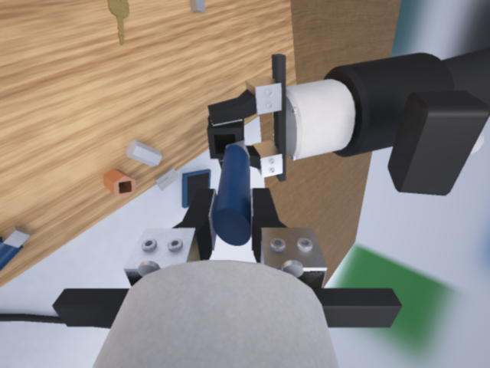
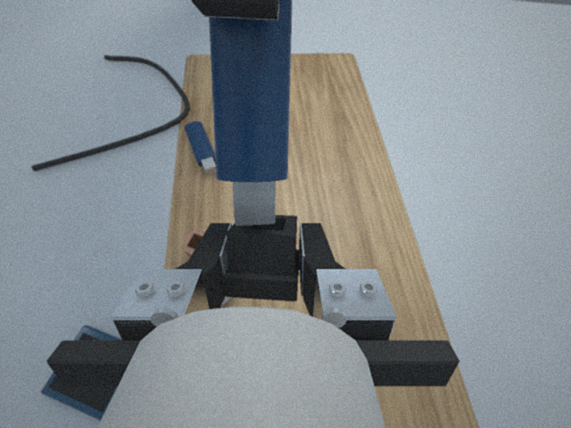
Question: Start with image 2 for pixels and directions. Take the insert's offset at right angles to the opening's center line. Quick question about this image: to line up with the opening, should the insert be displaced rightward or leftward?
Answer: It should be displaced rightward.
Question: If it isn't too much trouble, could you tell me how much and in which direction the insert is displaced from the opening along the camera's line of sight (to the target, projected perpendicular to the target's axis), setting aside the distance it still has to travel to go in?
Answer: 8.1 mm toward the camera
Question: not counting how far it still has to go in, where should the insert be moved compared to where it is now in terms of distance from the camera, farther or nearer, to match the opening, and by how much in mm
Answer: farther, 8.1 mm
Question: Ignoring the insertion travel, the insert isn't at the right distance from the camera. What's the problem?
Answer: It's too close to the camera.
